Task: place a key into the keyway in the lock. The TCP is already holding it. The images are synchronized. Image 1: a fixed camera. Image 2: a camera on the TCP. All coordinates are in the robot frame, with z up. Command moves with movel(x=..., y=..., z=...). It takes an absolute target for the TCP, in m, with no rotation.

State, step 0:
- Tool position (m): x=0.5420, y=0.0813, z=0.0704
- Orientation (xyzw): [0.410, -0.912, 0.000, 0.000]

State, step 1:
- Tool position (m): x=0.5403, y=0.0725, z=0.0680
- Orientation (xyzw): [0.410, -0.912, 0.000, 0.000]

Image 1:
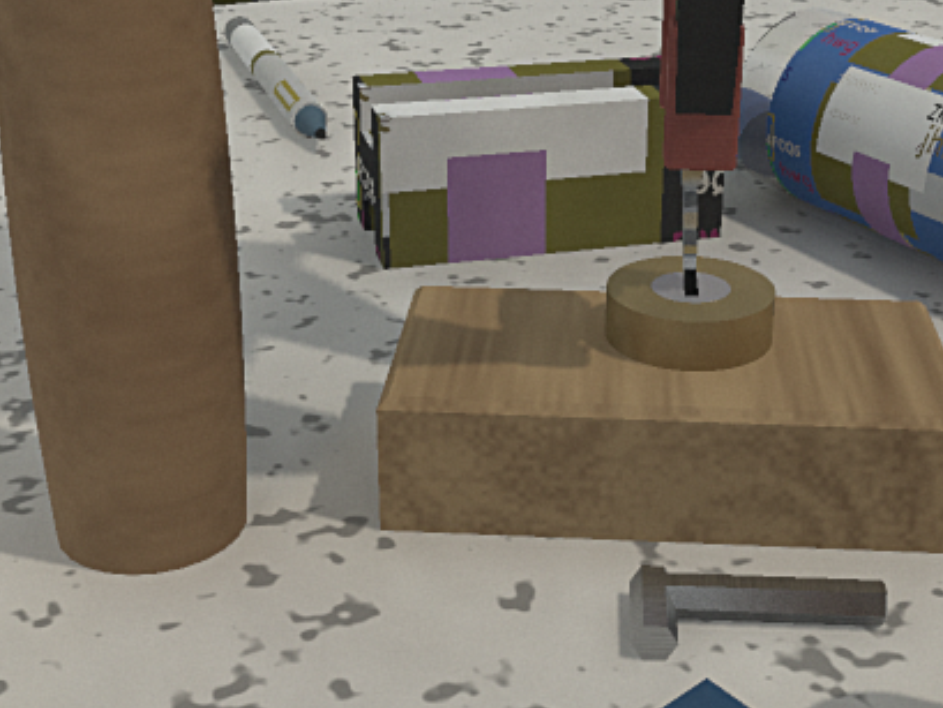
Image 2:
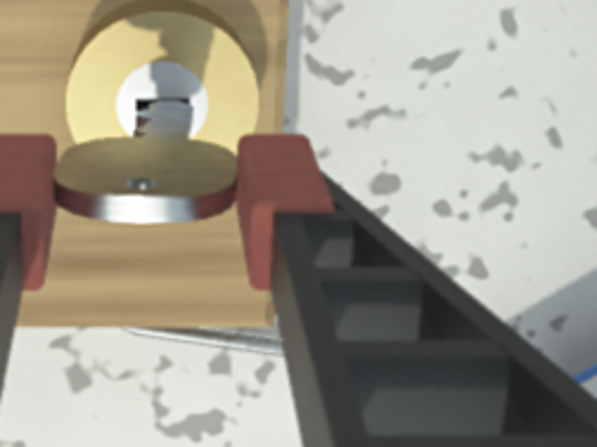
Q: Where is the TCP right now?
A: x=0.5403, y=0.0725, z=0.0680
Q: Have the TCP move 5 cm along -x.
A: movel(x=0.4903, y=0.0725, z=0.0680)
